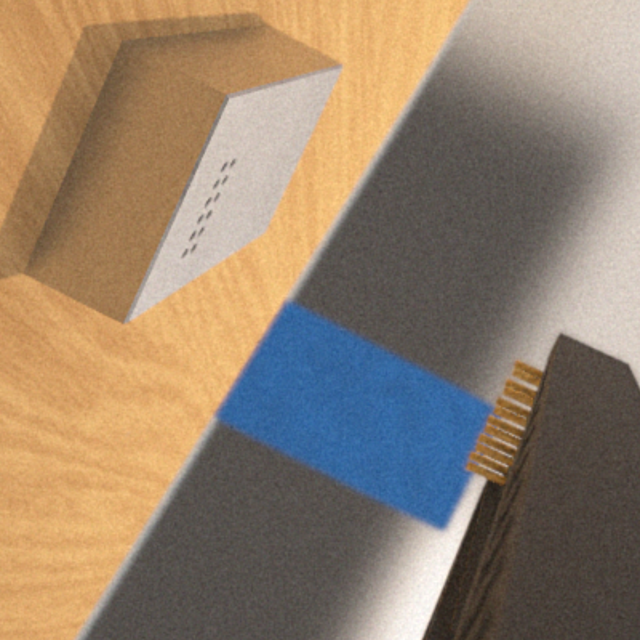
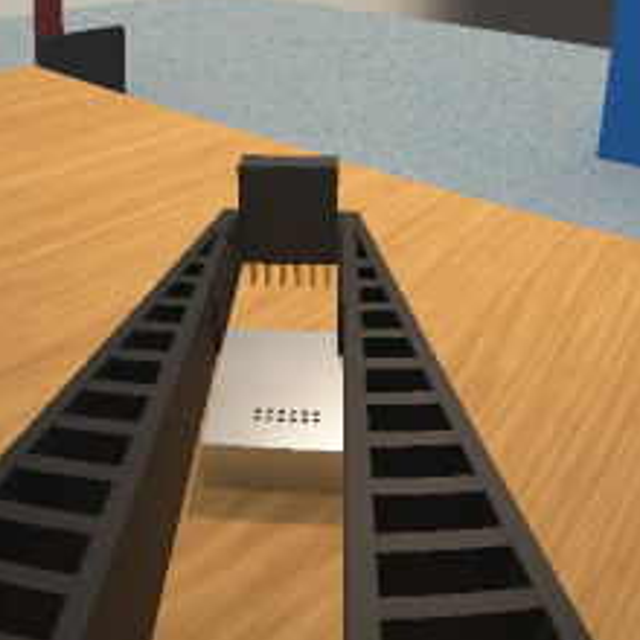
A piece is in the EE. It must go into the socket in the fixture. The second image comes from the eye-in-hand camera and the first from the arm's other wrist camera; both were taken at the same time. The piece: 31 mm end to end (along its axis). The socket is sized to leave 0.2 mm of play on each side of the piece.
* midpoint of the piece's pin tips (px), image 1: (490, 413)
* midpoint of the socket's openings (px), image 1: (209, 208)
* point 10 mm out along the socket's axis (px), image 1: (260, 234)
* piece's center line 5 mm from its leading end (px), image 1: (519, 426)
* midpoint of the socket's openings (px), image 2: (286, 415)
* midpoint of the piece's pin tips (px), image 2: (290, 282)
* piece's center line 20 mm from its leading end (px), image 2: (289, 205)
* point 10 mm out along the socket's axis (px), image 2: (287, 390)
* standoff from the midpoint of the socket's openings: 59.5 mm
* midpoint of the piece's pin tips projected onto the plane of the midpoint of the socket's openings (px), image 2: (287, 460)
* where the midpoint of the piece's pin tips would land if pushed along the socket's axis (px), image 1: (153, 241)
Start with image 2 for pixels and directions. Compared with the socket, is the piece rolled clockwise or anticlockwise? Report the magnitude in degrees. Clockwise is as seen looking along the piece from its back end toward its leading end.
0 deg
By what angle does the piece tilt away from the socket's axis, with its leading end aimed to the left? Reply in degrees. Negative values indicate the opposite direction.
-2
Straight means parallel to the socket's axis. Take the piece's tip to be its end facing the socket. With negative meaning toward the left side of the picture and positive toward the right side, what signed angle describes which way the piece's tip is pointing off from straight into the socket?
+2°
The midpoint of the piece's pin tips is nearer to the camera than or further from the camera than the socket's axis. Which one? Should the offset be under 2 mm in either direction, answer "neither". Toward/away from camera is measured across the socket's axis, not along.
nearer
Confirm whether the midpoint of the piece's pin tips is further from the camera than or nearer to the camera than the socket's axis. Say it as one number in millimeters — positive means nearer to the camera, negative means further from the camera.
+19.7
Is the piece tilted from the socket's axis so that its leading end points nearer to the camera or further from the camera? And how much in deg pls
2 deg nearer
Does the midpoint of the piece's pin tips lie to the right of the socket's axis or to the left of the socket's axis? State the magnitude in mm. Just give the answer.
0.2 mm right
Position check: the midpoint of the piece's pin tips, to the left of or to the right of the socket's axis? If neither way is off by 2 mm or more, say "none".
none
